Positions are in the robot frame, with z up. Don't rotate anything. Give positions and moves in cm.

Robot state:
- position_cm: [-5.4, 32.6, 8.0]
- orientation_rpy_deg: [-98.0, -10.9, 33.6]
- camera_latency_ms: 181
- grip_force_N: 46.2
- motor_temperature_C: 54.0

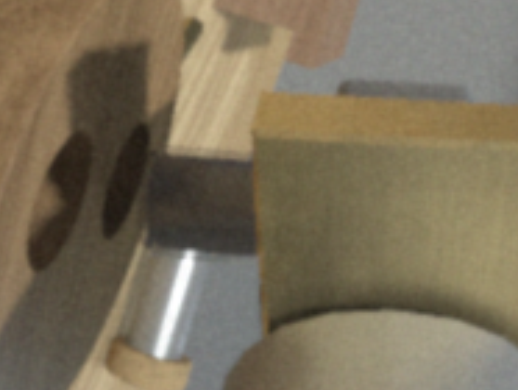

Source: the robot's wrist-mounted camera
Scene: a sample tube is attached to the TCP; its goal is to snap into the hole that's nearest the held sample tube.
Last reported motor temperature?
54.0 C
